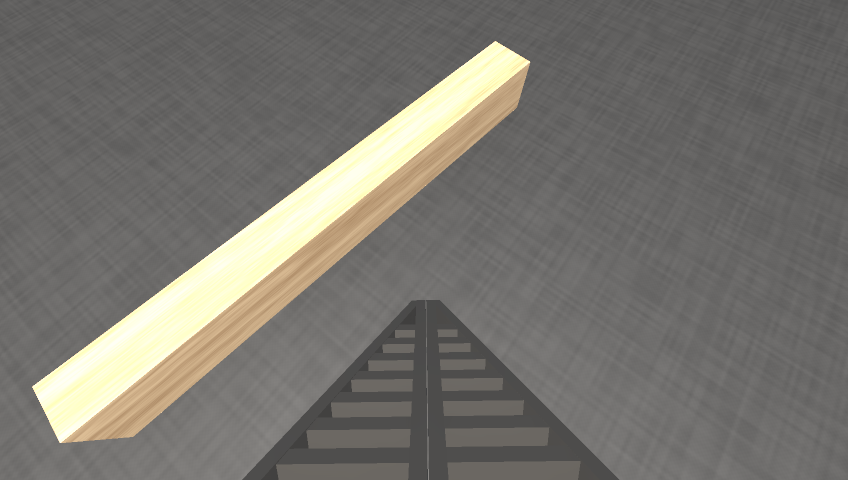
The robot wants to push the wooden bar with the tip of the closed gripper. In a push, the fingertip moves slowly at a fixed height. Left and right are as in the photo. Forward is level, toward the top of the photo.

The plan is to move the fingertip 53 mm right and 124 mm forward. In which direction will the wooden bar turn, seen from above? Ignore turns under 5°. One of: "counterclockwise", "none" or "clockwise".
none

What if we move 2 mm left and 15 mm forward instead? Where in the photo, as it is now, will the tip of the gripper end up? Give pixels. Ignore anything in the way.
(419, 273)
